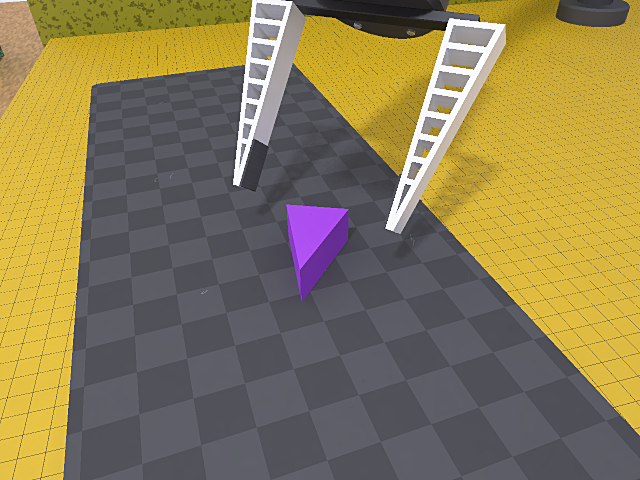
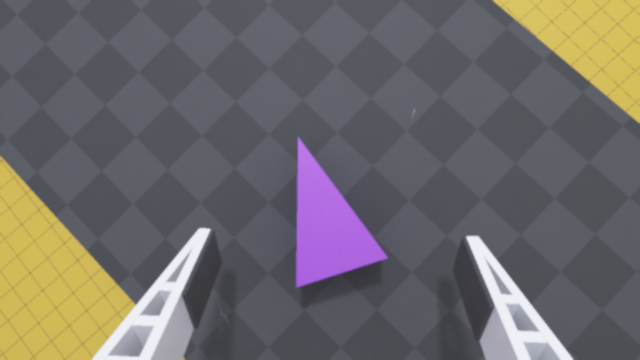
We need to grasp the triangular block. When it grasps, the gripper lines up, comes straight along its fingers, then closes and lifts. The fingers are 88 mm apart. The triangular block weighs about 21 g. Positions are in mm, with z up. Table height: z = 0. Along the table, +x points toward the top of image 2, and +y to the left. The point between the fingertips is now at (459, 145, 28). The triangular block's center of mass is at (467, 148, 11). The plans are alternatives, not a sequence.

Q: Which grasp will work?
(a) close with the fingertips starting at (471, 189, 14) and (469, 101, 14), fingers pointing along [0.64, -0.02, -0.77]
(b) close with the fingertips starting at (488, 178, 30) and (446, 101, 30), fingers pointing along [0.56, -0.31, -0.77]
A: (a)

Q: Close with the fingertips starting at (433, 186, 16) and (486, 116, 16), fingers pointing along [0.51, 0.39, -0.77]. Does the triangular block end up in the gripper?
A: Yes

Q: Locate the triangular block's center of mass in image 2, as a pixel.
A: (327, 225)

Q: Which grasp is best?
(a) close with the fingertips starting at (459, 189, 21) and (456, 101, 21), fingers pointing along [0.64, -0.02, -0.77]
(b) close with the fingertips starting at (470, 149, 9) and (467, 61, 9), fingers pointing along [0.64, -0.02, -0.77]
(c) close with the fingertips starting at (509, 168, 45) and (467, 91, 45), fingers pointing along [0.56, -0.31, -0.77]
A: (a)

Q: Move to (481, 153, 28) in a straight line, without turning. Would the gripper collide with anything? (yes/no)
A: no

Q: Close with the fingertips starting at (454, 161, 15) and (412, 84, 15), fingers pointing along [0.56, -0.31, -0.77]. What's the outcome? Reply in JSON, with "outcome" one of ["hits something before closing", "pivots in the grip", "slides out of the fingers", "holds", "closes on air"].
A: {"outcome": "hits something before closing"}

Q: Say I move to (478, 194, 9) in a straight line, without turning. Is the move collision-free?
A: No

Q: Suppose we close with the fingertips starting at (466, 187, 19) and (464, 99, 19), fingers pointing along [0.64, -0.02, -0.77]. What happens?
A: It's held firmly, and lifts cleanly.

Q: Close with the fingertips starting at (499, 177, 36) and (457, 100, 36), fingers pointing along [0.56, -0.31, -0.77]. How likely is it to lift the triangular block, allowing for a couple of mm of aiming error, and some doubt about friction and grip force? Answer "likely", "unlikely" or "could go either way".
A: unlikely

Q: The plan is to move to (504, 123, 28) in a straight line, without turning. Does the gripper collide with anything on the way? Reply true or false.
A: false
